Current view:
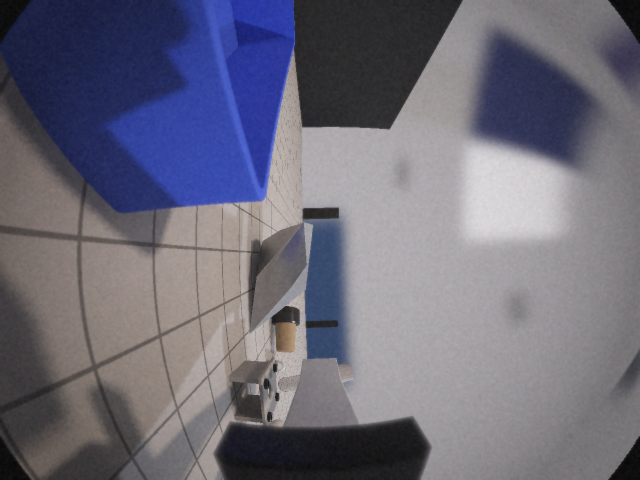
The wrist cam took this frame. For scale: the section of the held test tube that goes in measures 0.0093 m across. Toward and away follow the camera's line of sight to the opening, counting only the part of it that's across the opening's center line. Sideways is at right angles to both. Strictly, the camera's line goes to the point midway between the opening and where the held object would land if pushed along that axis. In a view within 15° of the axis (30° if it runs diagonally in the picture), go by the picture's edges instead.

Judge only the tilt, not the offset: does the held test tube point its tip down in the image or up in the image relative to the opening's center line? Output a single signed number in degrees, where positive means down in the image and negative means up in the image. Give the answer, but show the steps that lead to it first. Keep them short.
Tip at (278, 385)
30 mm back along its center line: (327, 376)
If it were straight, that would be at (328, 385)
The difference has a component of 9.0 px up in the image
At about 1.58 px/mm, that's 9.0 / 1.58 = 5.7 mm
Its back end leans asin(5.7 / 30) = 11° that way, so its tip points down in the image
Final answer: 11
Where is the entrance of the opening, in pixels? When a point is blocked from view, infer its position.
(270, 389)
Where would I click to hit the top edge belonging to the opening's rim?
(270, 380)
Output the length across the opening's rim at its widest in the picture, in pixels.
18 px
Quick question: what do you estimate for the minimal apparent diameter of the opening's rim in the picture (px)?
4 px
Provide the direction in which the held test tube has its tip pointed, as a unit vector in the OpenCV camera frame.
[-0.98, 0.19, -0.12]
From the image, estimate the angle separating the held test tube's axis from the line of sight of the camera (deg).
80°
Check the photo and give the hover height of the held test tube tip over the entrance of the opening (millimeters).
4.1 mm
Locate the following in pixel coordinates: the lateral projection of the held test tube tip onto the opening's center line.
(277, 389)
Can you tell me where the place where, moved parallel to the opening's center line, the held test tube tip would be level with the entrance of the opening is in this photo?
(271, 385)
